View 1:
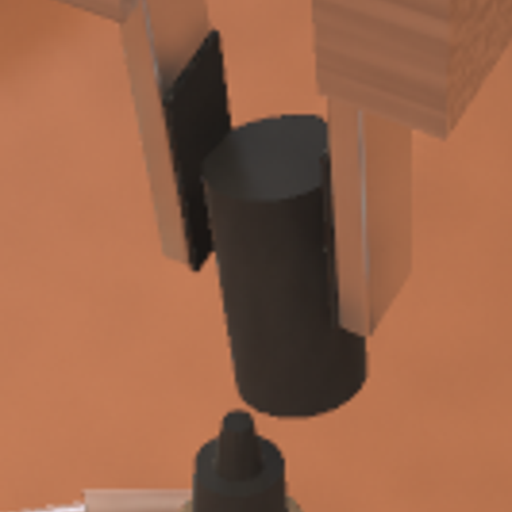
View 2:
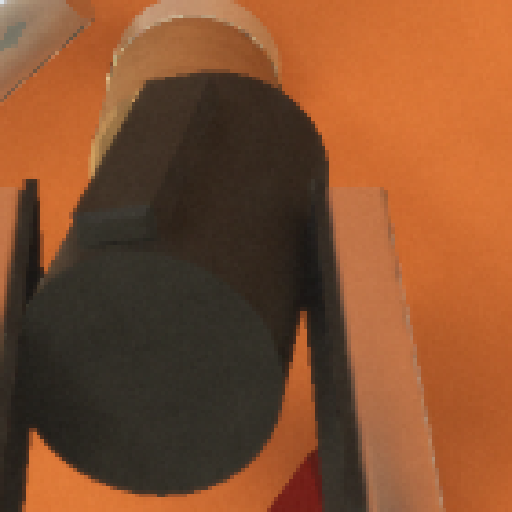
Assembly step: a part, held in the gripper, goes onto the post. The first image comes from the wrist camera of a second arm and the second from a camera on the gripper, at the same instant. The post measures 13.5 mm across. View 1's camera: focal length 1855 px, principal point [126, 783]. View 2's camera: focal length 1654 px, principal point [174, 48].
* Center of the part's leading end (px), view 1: [301, 376]
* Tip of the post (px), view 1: [237, 420]
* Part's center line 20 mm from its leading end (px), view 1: [285, 249]
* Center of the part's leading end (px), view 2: [223, 170]
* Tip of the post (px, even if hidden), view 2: [173, 266]
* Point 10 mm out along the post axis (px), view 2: [166, 323]
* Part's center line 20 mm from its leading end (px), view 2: [181, 283]
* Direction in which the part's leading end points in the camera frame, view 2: [0.18, -0.32, 0.93]
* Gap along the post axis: 1.7 mm
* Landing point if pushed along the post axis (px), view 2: [224, 162]
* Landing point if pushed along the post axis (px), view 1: [301, 386]
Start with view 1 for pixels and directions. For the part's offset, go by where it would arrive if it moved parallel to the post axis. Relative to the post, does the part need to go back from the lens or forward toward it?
Forward toward the lens, 6.2 mm.
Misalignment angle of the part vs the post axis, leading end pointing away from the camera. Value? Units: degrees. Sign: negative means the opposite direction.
-3.3
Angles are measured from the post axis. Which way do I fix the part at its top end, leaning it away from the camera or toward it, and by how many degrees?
Toward the camera, 3.3°
